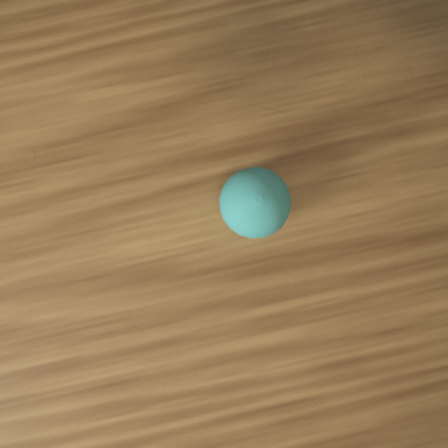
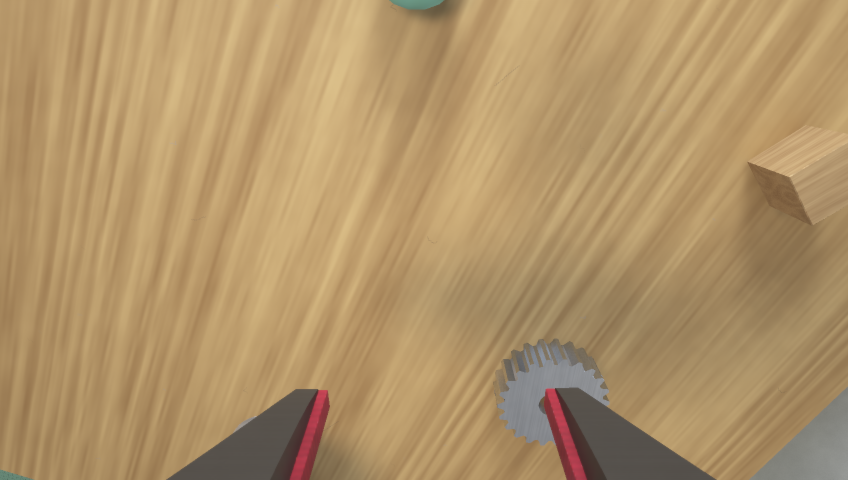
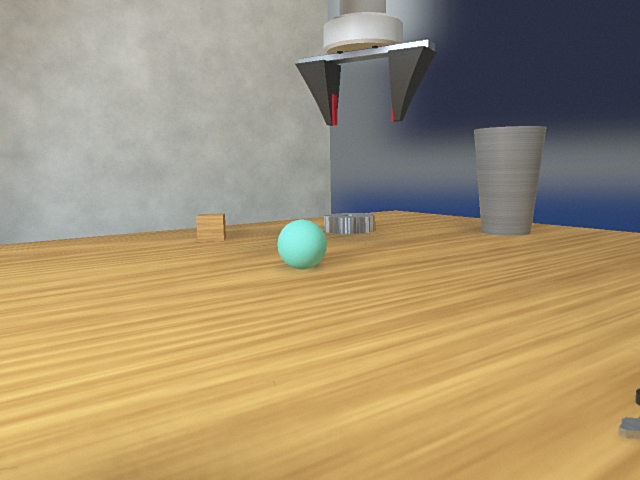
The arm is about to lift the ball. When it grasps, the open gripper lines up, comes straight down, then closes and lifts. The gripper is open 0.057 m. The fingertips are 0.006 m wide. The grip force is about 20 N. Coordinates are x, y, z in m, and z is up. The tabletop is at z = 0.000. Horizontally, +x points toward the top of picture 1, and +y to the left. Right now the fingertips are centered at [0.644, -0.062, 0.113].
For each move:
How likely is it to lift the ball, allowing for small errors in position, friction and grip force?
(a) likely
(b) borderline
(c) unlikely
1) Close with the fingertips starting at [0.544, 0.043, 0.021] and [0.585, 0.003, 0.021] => a
